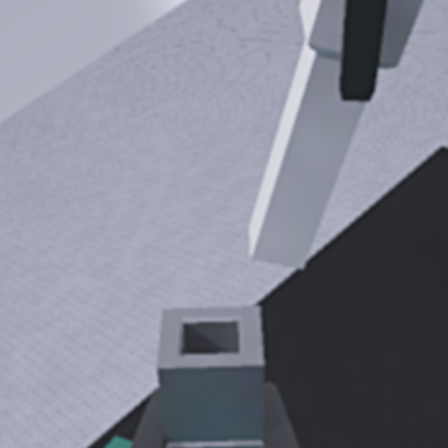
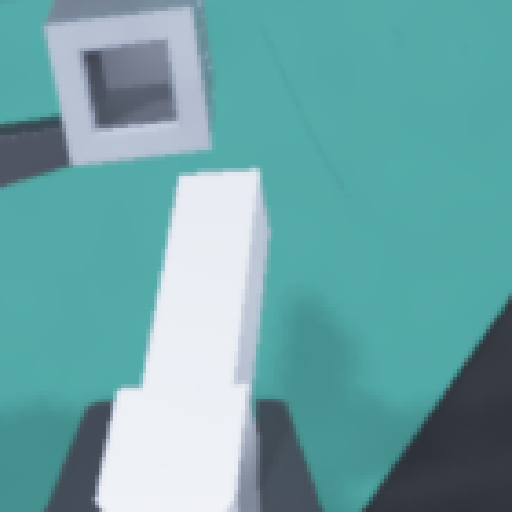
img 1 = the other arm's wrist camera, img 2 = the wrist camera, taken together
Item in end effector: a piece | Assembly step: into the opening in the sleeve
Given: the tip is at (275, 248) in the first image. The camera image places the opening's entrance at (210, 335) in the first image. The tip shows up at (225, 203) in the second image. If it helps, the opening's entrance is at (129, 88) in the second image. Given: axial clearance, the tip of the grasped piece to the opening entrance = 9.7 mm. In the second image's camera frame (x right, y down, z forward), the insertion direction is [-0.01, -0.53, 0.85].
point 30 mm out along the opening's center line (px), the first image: (199, 145)
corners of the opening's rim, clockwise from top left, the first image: (183, 319), (238, 318), (239, 351), (180, 353)
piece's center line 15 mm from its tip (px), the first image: (304, 163)
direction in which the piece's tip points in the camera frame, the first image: [-0.25, 0.66, 0.71]
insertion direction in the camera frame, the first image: [0.01, 0.76, 0.66]
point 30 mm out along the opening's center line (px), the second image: (108, 196)
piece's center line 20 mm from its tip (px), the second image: (207, 332)
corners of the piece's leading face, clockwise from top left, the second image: (180, 174), (258, 169), (268, 230), (193, 235)
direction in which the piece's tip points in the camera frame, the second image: [0.07, -0.74, 0.67]
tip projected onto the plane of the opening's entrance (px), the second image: (226, 169)
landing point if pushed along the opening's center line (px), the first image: (275, 301)

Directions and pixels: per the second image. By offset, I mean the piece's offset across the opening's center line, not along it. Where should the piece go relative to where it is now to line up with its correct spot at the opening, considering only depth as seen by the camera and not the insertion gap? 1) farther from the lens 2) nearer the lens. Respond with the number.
2

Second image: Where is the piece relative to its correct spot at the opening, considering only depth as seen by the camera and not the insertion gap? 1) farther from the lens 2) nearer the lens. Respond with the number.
1

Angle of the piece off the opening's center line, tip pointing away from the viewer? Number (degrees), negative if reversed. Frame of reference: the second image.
-16

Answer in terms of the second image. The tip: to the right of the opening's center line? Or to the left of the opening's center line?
right

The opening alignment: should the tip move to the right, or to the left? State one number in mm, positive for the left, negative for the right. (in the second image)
11

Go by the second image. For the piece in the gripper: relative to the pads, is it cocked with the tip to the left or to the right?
right

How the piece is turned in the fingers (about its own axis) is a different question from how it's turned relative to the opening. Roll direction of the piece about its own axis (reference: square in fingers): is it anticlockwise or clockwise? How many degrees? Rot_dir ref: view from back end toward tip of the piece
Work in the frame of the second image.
8 deg anticlockwise

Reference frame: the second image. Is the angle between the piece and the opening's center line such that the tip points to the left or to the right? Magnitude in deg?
3 deg right

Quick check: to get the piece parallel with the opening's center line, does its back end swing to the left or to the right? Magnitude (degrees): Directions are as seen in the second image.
3 deg right
